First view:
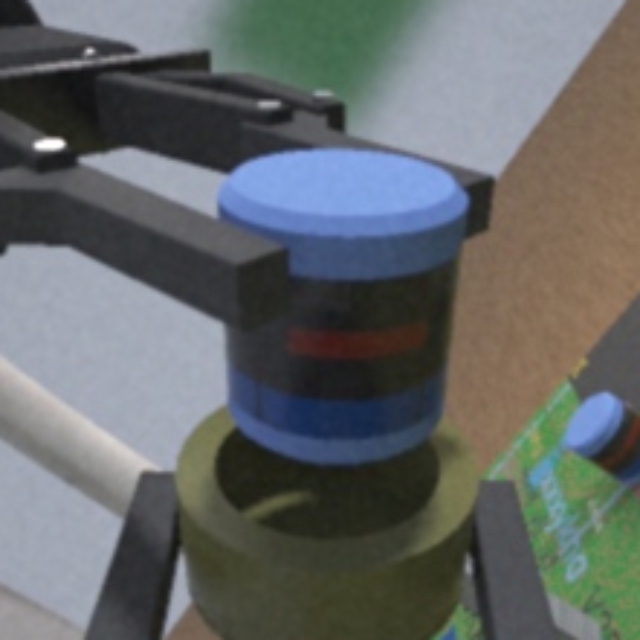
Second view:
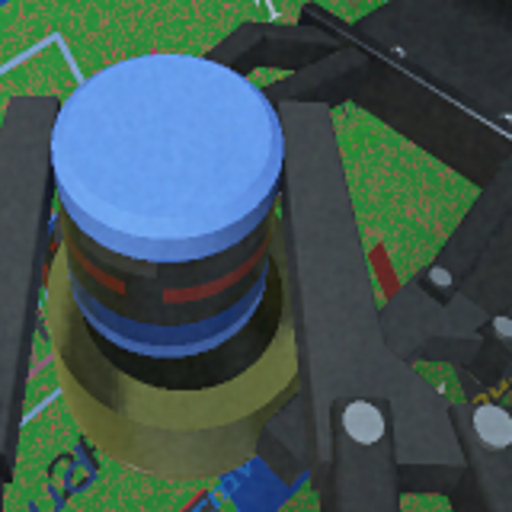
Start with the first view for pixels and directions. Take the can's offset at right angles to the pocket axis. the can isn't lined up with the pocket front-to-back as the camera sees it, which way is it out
back, away from the camera
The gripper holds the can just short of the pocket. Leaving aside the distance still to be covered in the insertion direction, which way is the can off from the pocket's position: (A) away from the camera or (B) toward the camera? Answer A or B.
A
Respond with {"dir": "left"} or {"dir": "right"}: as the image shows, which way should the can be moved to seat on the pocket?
{"dir": "left"}
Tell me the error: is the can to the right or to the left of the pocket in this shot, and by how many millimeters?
To the right, 1.2 millimeters
